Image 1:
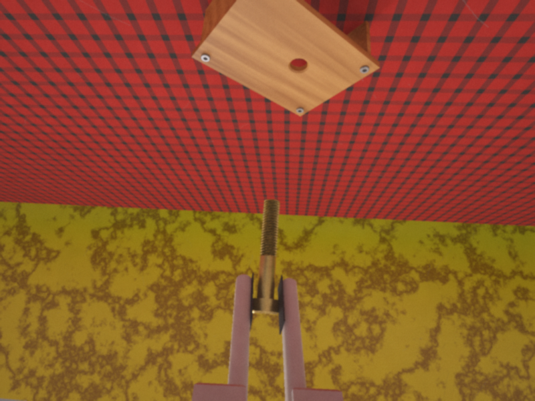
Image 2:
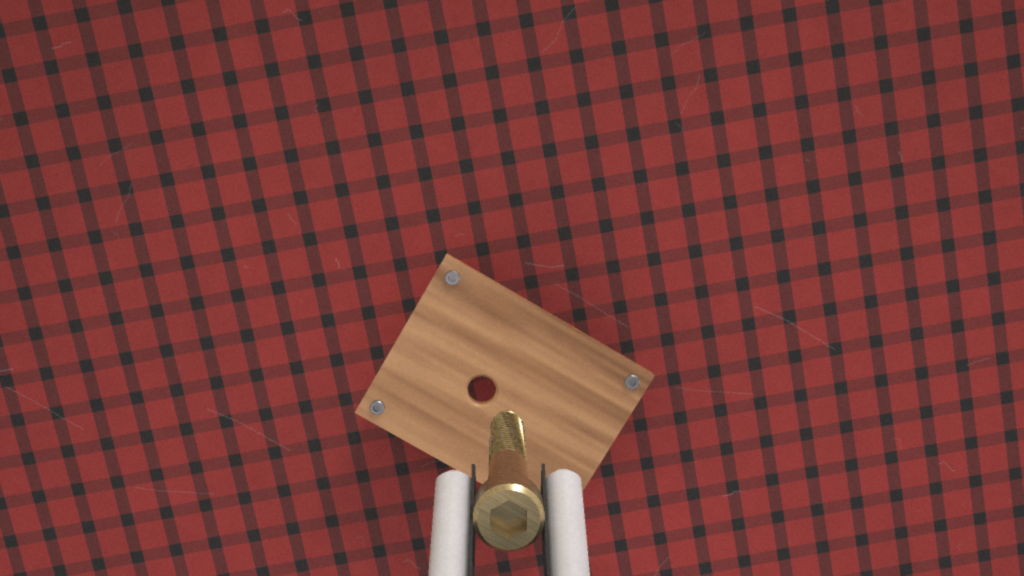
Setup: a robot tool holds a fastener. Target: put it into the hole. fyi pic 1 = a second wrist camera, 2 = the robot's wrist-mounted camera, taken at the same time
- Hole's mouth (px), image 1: (298, 66)
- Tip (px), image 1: (271, 201)
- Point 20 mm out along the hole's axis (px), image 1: (297, 97)
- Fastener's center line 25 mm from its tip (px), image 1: (268, 252)
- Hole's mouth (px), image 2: (481, 390)
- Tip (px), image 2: (507, 426)
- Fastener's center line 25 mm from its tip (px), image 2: (507, 464)
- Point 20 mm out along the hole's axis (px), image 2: (479, 408)
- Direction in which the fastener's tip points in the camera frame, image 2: [-0.01, -0.14, 0.99]
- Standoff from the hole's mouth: 73.9 mm
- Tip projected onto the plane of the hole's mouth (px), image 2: (506, 357)
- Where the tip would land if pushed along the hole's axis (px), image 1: (279, 77)

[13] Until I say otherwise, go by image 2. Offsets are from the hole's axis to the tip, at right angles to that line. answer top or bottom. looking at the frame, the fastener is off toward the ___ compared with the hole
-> top

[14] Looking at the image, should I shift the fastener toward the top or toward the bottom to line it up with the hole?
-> Shift it toward the bottom of the image.

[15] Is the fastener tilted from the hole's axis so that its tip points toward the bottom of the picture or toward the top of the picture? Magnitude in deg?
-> 0°
